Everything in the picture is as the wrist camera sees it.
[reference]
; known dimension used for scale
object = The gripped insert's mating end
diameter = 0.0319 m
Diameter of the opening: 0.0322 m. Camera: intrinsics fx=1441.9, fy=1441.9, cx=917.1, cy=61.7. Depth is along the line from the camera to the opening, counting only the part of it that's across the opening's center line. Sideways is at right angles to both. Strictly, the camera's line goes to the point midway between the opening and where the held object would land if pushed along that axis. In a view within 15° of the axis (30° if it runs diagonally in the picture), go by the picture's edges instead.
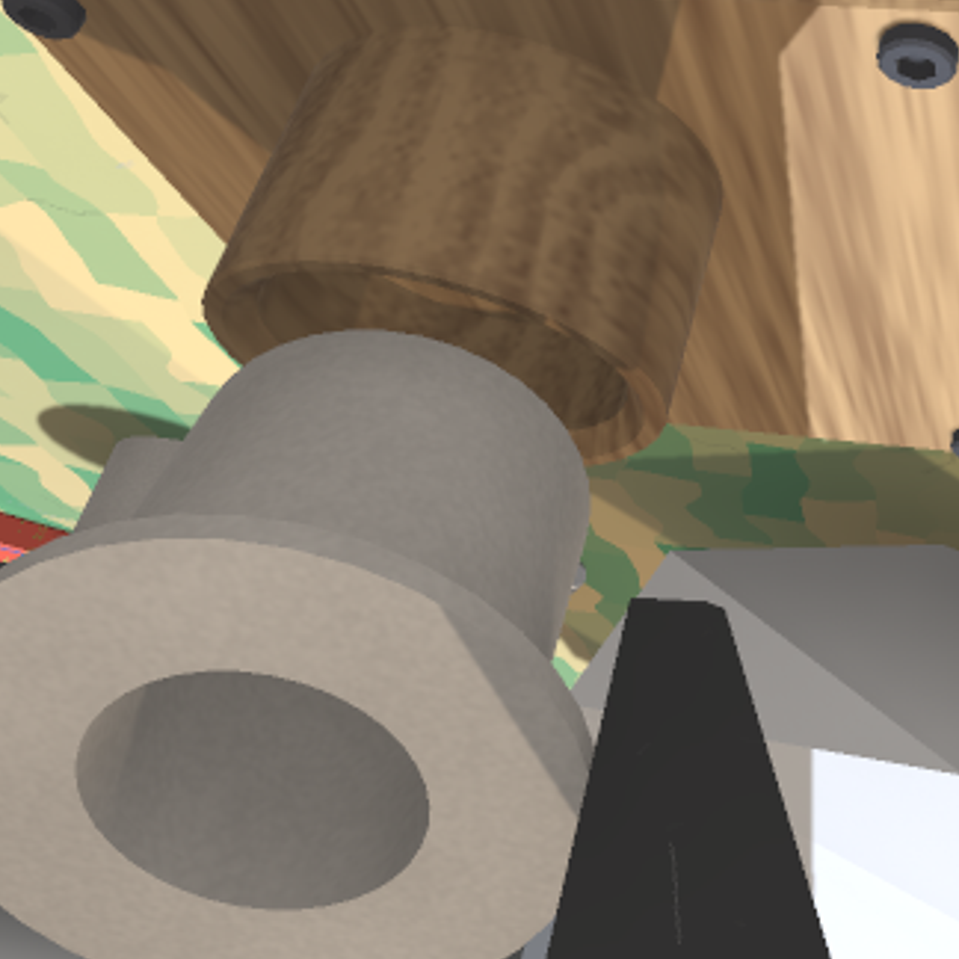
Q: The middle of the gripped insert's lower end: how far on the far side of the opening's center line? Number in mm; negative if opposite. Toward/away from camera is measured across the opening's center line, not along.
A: 0.0
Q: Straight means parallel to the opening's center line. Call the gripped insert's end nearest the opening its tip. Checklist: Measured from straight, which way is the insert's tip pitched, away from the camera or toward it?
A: The tip is pitched 29° away from the camera.
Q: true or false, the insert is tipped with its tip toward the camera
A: false
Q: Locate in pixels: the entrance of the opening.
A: (437, 376)
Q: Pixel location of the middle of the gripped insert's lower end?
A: (393, 491)
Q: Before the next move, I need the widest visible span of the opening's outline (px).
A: 387 px
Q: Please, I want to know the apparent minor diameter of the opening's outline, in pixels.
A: 139 px
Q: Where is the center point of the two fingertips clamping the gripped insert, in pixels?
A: (339, 601)
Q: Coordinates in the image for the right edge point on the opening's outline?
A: (616, 428)
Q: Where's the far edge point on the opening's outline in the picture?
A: (415, 435)
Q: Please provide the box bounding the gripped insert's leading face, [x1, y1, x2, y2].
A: [194, 330, 590, 635]
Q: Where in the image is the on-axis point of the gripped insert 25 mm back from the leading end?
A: (273, 754)
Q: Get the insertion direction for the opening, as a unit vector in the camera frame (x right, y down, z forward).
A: [0.14, -0.79, 0.60]
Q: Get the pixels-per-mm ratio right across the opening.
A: 12.0
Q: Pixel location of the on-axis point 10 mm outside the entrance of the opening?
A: (395, 489)
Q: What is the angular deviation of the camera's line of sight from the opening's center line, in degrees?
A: 69 deg
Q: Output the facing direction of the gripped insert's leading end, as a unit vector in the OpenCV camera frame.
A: [-0.01, -0.42, 0.91]
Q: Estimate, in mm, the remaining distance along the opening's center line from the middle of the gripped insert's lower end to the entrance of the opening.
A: 10.2 mm
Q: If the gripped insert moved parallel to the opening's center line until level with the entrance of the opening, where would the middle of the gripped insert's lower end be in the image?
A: (436, 376)
